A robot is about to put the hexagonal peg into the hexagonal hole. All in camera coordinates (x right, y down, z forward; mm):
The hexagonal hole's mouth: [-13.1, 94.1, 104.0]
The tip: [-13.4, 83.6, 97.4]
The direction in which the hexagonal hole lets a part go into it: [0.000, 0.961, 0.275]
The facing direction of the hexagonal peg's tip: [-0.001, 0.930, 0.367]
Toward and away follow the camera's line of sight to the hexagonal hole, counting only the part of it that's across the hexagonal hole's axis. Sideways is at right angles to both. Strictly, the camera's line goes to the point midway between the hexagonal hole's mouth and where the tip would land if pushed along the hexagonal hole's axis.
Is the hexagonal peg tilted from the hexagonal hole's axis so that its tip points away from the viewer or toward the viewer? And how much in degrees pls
5 degrees away

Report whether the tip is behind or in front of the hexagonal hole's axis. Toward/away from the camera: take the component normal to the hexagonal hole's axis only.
In front

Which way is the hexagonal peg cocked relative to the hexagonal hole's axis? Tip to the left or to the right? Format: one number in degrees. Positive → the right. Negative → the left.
1

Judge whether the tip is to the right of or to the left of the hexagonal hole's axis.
Left
